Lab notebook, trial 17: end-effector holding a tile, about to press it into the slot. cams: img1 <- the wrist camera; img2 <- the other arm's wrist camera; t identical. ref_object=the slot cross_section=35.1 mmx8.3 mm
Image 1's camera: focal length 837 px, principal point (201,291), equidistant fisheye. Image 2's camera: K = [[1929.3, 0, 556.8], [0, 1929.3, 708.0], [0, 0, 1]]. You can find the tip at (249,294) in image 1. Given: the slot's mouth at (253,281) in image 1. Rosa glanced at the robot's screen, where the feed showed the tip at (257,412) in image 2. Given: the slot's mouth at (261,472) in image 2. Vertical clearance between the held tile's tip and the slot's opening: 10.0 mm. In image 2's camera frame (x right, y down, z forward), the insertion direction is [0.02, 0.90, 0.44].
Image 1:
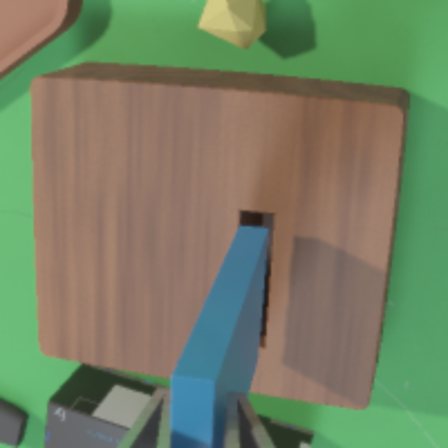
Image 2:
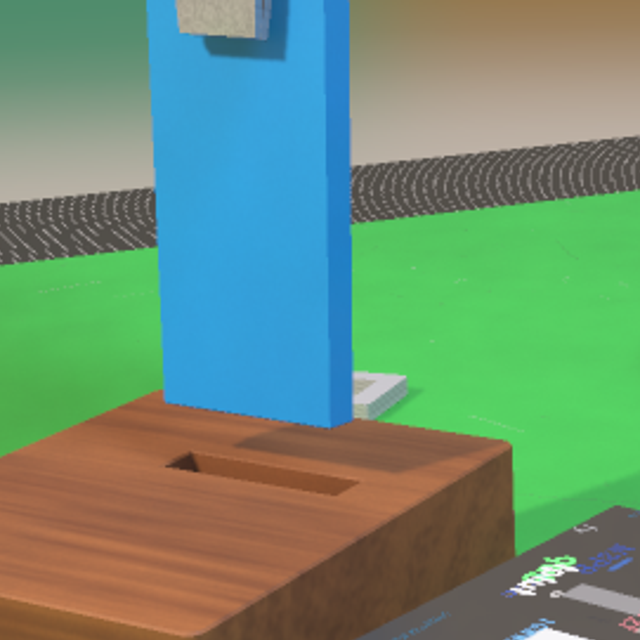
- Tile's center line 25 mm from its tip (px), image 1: (233,340)
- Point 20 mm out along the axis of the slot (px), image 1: (233,312)
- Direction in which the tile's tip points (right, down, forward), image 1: [0.18, -0.38, 0.91]
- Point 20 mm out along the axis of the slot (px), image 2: (250,355)
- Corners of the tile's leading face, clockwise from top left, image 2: (164,403), (189,396), (353,421), (330,429)
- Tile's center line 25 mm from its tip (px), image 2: (253,259)
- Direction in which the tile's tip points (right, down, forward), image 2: [-0.03, 0.93, 0.36]
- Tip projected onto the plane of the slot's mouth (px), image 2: (262,469)
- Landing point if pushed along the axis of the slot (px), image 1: (258,279)
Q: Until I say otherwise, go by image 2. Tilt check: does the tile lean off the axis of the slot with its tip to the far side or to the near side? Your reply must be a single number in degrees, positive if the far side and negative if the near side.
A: -5
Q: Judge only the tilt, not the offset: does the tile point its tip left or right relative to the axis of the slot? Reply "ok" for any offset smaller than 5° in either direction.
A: ok
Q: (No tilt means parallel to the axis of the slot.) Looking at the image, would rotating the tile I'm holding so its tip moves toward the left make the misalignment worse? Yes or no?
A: Yes
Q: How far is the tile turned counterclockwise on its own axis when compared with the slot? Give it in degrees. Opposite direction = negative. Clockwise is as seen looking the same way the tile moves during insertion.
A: 0
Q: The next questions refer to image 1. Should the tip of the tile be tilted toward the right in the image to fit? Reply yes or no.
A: yes
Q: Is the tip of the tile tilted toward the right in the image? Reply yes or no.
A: no
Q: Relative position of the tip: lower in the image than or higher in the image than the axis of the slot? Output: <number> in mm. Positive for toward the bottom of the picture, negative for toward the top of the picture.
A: -0.5
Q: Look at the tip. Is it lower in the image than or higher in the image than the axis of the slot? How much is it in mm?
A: 0.5 mm higher
